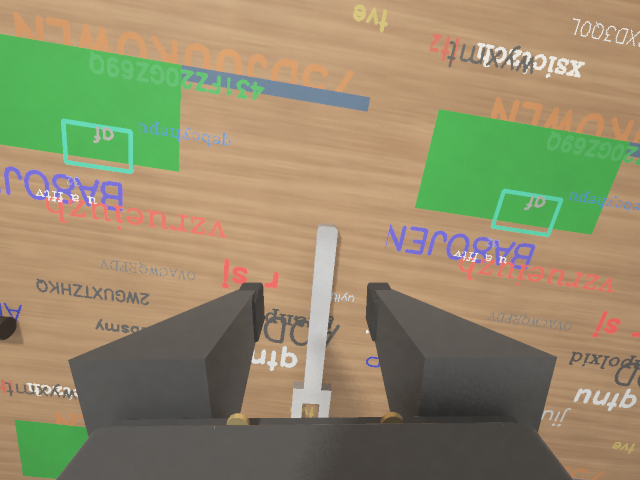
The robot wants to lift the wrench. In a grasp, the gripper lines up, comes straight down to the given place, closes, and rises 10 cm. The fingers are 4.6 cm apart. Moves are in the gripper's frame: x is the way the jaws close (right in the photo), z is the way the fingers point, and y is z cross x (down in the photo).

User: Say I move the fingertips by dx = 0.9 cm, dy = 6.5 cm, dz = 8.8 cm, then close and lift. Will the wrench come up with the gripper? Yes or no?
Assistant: Yes

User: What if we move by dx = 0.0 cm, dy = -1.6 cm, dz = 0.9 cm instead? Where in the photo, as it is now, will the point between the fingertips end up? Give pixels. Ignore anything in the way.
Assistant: [315, 261]

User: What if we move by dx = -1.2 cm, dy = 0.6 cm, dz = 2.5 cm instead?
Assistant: [292, 288]

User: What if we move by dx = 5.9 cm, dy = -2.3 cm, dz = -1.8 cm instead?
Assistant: [470, 268]

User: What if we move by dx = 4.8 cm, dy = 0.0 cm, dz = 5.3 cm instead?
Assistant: [394, 259]
